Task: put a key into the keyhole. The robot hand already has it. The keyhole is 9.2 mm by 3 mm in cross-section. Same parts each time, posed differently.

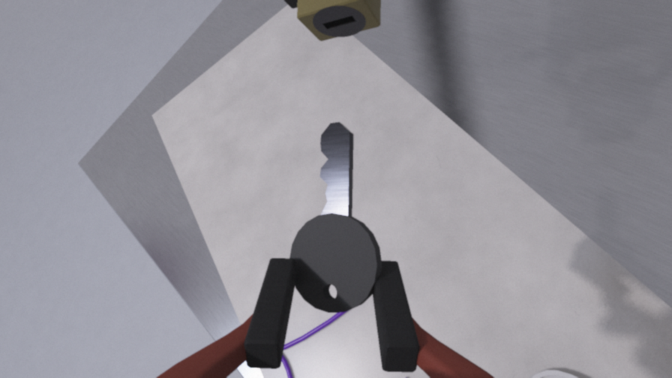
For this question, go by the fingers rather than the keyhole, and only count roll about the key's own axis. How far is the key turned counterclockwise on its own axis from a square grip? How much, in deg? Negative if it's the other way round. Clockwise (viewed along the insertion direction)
26.9

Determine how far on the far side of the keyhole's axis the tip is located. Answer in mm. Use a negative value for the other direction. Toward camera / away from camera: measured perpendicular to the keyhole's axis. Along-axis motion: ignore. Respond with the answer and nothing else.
0.1

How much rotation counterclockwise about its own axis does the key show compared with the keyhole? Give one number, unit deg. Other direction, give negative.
0.0

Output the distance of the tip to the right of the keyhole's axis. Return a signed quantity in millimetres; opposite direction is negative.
0.1

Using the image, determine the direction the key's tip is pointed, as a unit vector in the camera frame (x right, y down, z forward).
[0.02, -0.99, 0.11]

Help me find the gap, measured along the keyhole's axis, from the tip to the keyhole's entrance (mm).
29.0

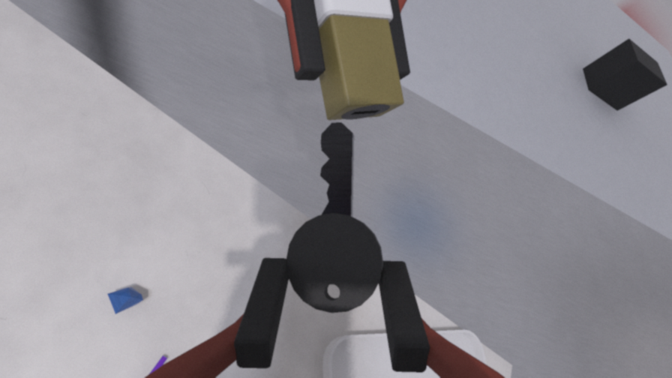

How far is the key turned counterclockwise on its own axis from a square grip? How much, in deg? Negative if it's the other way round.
11.9

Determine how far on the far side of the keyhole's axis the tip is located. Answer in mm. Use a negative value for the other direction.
-10.9

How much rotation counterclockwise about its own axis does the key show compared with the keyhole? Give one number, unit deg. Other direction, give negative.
38.7

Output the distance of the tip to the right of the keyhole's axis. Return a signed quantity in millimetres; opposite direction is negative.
-8.4

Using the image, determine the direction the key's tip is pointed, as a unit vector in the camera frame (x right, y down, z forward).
[0.02, -0.99, 0.11]

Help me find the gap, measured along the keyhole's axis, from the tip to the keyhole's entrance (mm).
3.9

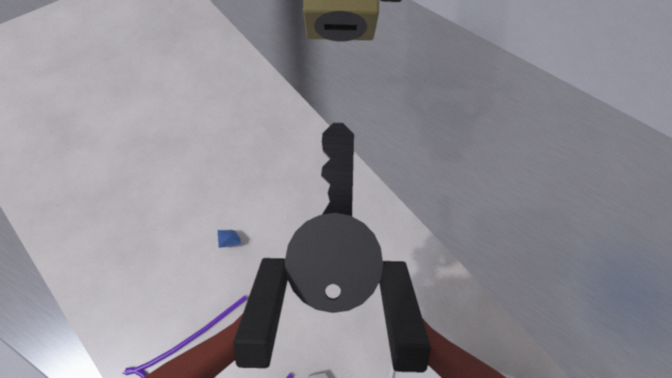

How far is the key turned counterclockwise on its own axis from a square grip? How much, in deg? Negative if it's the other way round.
0.0

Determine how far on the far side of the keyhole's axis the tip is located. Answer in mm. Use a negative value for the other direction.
0.1

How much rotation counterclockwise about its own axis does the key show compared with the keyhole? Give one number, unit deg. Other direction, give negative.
0.0

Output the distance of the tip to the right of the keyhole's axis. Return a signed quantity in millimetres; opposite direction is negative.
0.0

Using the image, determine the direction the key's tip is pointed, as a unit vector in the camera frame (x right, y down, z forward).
[0.03, -0.99, 0.11]

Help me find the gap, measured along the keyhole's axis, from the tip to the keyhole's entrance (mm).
27.9

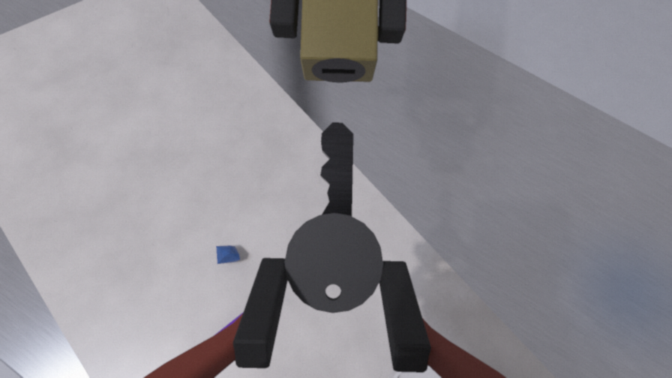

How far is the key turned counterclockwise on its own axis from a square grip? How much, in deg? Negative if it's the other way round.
0.0

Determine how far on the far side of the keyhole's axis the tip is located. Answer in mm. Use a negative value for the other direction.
0.0

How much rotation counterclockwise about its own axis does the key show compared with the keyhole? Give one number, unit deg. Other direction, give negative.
0.0

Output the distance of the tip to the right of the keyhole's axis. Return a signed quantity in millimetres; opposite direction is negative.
0.0

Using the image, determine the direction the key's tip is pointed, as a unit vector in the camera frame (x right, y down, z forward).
[0.02, -0.99, 0.11]

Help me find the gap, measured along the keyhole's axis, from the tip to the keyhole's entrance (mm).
14.9

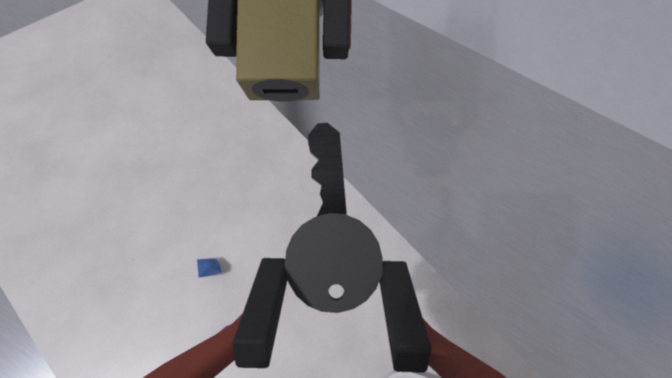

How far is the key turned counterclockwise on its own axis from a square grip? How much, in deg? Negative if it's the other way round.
0.0

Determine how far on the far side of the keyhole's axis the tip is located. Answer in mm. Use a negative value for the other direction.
3.2

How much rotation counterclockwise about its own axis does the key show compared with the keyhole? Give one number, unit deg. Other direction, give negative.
0.0

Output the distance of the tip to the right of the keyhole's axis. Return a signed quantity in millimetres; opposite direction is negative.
11.1

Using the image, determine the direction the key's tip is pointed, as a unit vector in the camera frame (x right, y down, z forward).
[-0.08, -0.99, 0.10]

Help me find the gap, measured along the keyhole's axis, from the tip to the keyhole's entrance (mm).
7.6
